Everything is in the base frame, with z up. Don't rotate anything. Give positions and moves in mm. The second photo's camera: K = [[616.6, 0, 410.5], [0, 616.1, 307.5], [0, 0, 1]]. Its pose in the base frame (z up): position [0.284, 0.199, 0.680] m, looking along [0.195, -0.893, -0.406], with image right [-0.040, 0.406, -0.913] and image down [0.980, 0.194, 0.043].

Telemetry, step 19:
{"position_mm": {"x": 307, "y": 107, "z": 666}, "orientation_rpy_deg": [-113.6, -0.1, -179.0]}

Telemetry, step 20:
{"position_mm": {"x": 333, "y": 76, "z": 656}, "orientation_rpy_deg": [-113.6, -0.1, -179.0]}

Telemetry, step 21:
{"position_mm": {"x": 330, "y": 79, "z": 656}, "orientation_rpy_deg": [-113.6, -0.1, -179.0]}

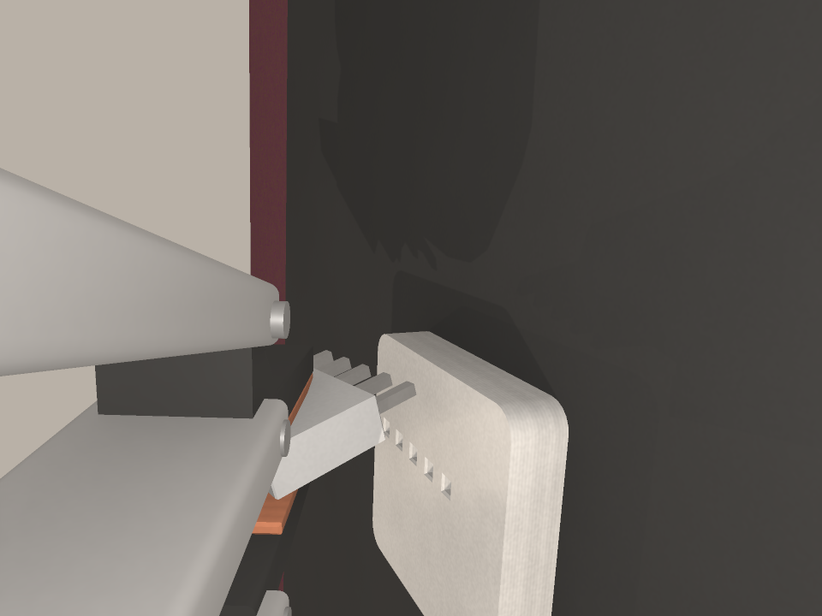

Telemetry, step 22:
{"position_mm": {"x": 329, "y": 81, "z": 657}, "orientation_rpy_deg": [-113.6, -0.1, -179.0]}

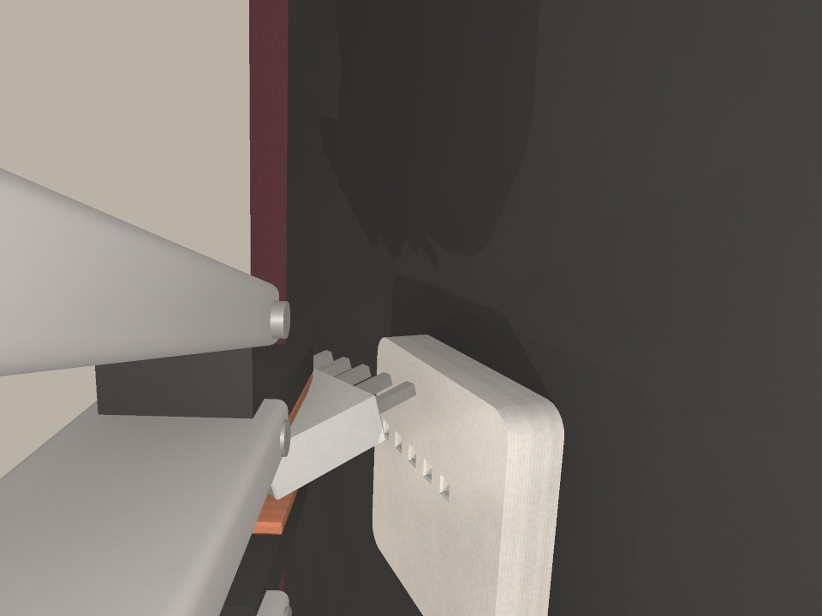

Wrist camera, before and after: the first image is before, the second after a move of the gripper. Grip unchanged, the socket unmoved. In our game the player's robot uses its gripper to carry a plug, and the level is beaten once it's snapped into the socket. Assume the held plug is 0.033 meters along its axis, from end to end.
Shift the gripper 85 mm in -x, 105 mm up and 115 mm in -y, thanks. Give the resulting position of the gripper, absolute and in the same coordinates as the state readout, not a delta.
{"x": 244, "y": -34, "z": 762}

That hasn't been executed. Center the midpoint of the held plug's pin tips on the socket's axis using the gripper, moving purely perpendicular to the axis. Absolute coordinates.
{"x": 350, "y": 82, "z": 657}

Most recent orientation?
[-113.6, -0.1, -179.0]
